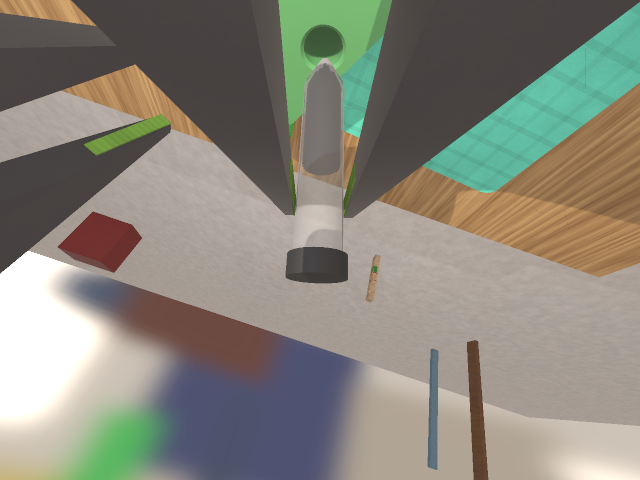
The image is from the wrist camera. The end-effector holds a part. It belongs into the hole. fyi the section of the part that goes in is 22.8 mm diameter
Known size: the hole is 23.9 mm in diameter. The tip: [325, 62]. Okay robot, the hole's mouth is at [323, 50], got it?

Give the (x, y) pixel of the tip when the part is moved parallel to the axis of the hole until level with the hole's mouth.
[325, 51]
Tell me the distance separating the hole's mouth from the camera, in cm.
19.5 cm
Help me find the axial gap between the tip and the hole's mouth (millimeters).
10.3 mm
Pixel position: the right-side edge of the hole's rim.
[342, 51]
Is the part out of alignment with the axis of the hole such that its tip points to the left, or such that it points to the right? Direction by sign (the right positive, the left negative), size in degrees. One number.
0
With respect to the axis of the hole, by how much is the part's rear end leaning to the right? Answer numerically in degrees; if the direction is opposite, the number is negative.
0
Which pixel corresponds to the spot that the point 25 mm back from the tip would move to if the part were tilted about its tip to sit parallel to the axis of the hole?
[324, 92]
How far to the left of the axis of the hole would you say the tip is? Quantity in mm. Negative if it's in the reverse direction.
-1.5
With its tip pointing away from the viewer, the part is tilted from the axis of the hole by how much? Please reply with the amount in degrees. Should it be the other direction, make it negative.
-4
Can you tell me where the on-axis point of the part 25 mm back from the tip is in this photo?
[324, 94]
